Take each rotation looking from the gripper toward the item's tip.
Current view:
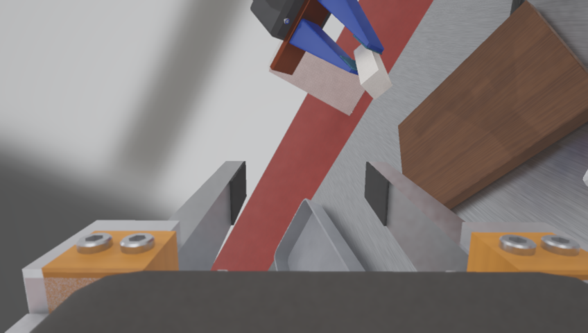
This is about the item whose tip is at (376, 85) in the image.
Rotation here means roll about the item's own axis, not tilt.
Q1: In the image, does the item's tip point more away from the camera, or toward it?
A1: toward
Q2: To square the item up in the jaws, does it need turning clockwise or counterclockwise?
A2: clockwise
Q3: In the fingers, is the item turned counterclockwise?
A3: yes
